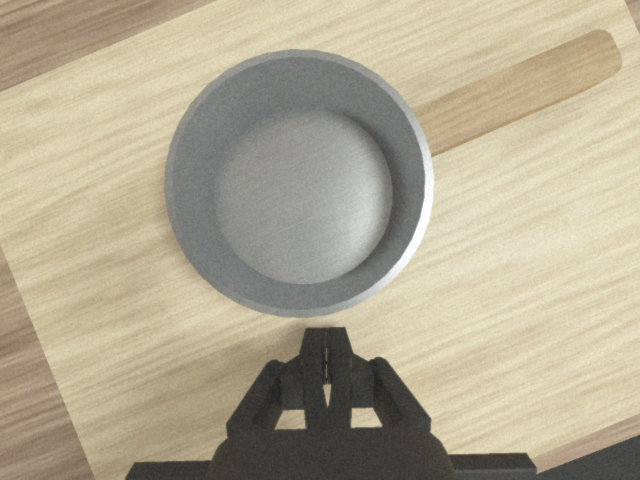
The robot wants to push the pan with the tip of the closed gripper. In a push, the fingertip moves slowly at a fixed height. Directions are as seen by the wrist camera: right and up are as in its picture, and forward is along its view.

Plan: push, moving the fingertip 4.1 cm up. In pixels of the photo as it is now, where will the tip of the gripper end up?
(325, 264)

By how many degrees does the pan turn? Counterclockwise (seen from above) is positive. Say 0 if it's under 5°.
0

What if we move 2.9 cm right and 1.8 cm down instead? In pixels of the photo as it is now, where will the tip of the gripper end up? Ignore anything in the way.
(381, 377)

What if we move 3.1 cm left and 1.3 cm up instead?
(267, 317)

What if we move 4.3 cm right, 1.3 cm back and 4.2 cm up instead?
(416, 262)
